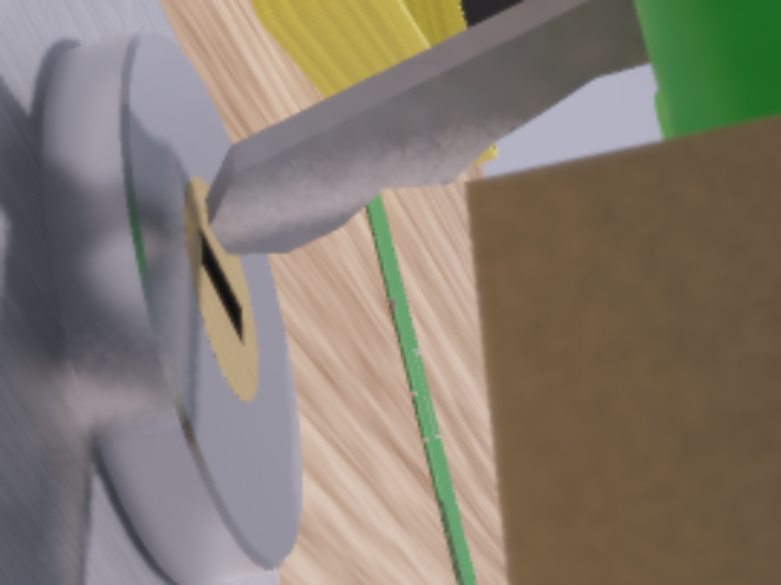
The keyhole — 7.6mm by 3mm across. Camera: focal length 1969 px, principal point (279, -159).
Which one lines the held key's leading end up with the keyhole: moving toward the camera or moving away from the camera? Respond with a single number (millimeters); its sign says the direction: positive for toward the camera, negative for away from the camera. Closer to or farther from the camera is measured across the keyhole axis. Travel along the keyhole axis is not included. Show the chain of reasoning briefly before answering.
Tip at (215, 226), keyhole at (221, 287)
Gap along the axis ≈ 1.4 mm
Pushed straight in, it lands at (193, 232)
Its miss has a component of 14.5 px toward the camera
Scale that way ≈ 3.95 px/mm
Offset = 14.5 / 3.95 = 3.7 mm
Final answer: -3.7
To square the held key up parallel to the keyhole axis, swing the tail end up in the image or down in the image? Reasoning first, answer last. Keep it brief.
Tip at (215, 226)
20 mm back along its center line: (531, 73)
If it were straight, that would be at (555, 136)
The difference has a component of 67.3 px up in the image
At about 18.15 px/mm, that's 67.3 / 18.15 = 3.7 mm
Its tail end leans asin(3.7 / 20) = 11° that way, so its tip points down in the image
Final answer: Down
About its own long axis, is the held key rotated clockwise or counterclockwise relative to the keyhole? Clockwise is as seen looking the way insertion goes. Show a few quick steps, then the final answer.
Across its tip, its midline runs from (206, 213) to (224, 239)
Matched to the keyhole, that would run from (207, 215) to (224, 238)
So it's rolled about 6° clockwise
Final answer: Clockwise
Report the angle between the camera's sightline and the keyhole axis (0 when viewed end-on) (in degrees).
77 degrees
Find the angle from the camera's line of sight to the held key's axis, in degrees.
77 degrees
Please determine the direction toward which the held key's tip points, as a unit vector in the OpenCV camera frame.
[-0.89, 0.45, 0.11]
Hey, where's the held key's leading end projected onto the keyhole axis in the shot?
(243, 281)
